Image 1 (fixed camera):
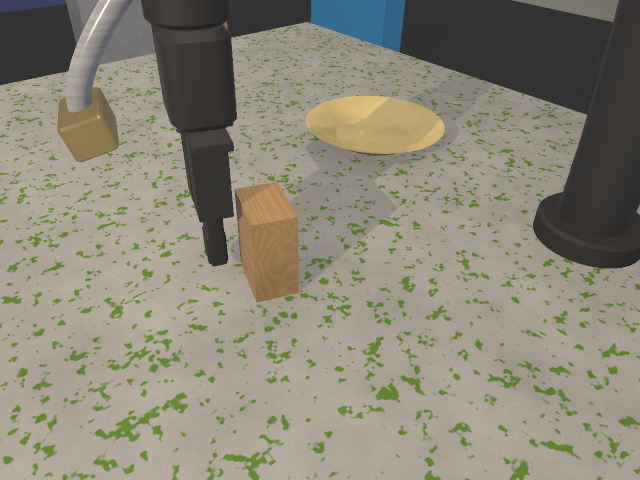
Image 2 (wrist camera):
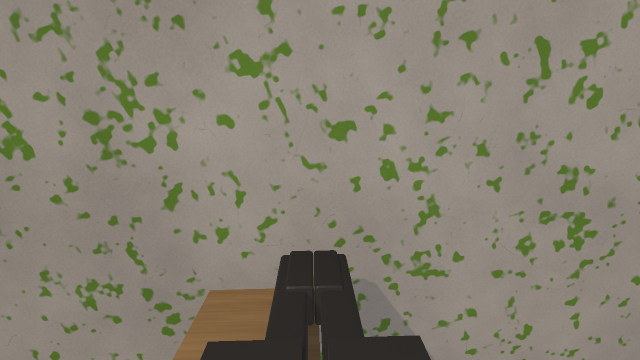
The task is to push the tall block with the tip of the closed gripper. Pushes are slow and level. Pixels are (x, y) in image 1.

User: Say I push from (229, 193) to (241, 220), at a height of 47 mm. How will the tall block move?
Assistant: It slides, and turns counterclockwise by about 20° (seen from above).
